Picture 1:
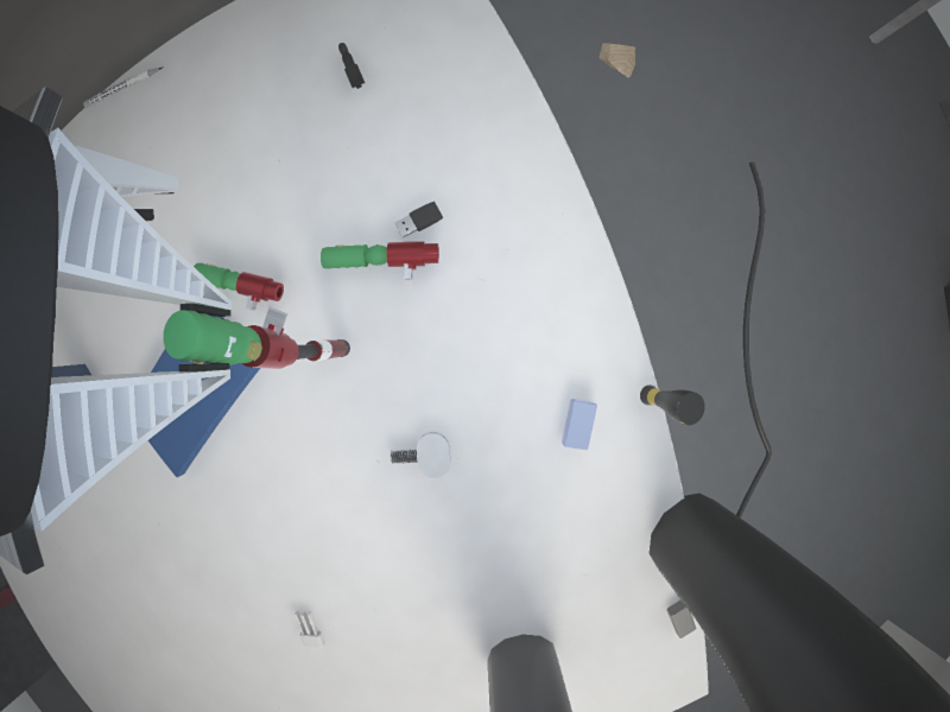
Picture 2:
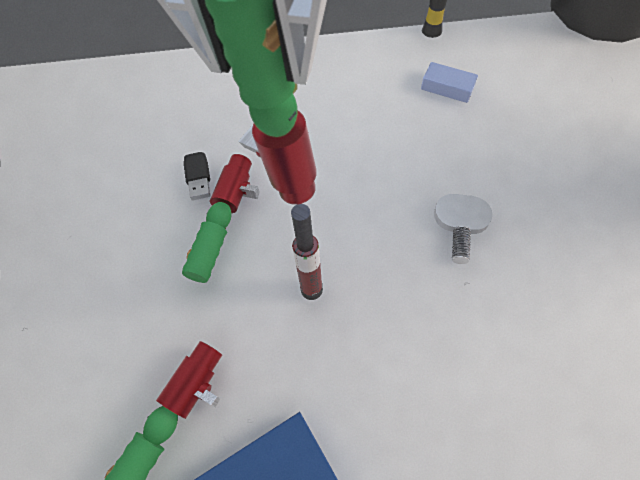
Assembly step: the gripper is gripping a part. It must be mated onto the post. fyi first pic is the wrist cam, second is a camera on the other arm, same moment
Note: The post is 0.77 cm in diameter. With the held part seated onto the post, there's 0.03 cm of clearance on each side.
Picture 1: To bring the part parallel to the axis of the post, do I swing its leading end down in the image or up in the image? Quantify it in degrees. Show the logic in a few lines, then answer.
Leading end at [286, 351]
50 mm back along its center line: [232, 343]
If it were straight, that would be at [231, 356]
The difference has a component of 13.3 px up in the image
At about 2.71 px/mm, that's 13.3 / 2.71 = 4.9 mm
Its back end leans asin(4.9 / 50) = 6° that way, so its leading end points down in the image
=> up, 6°
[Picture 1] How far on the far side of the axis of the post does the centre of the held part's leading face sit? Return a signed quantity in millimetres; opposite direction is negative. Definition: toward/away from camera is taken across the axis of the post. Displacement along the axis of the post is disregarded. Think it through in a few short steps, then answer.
Picture 1: leading end at [286, 351], post at [291, 352]
Picture 2: leading end at [297, 189], post at [300, 211]
Let g be the gap along the axis, d the offset away from picture 1's camera, and s the offset downward in picture 1
s ≈ -0.8 mm
In picture 1 it looks 2.8 mm out along the axis: 0.42 g + 0.91 d = 2.8
In picture 2 it looks 8.5 mm out along the axis: 0.51 g - 0.82 d - 0.27 s = 8.5
Solving: g = 12.2 mm, d = -2.5 mm
=> -2.5
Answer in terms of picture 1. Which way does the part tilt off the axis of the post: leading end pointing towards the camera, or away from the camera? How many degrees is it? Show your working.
If it were straight, the part would be seen about 26° from end-on
It's seen about 25° from end-on
Its back end leans 26 - 25 = 1° towards the camera, so its leading end points away from the camera
=> away, 1°
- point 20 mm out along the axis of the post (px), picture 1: [274, 354]
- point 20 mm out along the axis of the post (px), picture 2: [296, 183]
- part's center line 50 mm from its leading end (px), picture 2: [267, 88]
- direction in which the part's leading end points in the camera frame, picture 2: [0.14, 0.49, 0.86]
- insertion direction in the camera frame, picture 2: [0.04, 0.46, 0.89]
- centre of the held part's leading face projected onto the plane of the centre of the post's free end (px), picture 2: [299, 206]
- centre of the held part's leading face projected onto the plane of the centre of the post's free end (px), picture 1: [296, 350]
